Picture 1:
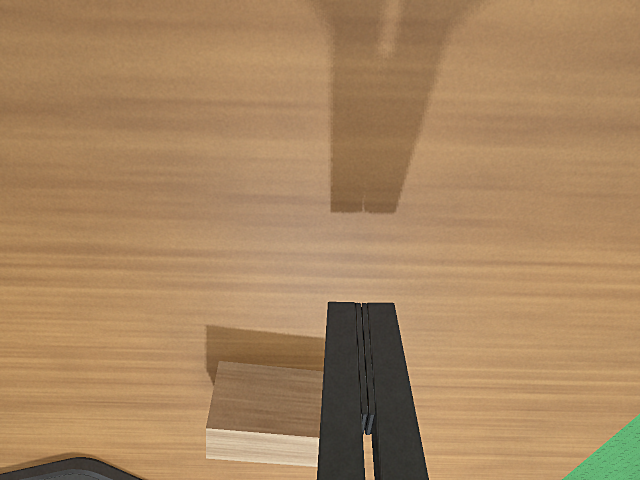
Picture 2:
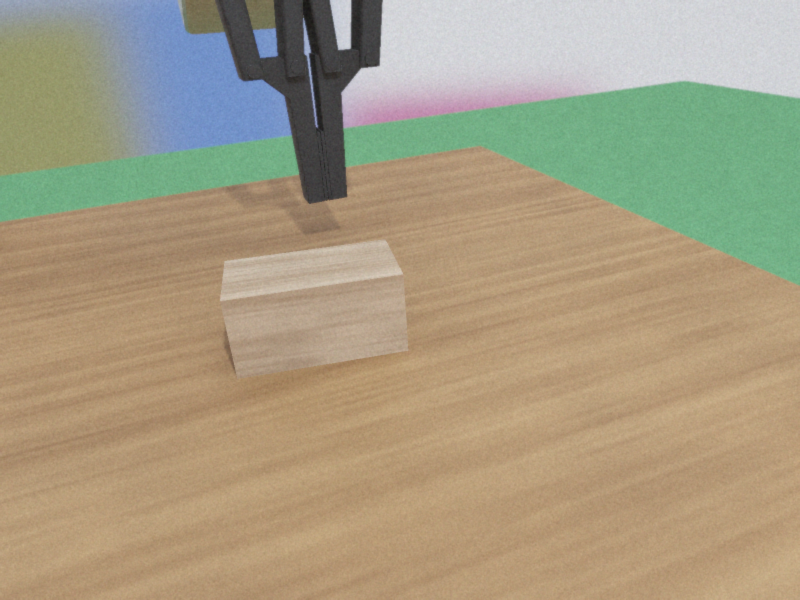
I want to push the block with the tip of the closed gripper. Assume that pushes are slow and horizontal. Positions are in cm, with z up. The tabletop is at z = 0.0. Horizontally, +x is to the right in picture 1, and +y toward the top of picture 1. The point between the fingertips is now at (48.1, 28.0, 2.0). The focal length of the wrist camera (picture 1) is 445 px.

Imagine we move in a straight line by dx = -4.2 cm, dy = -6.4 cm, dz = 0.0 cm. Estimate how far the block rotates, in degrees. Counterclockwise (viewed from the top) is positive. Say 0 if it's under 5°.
23

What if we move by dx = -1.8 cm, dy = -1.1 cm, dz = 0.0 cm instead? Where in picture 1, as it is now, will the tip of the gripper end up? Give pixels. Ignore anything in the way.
(288, 339)
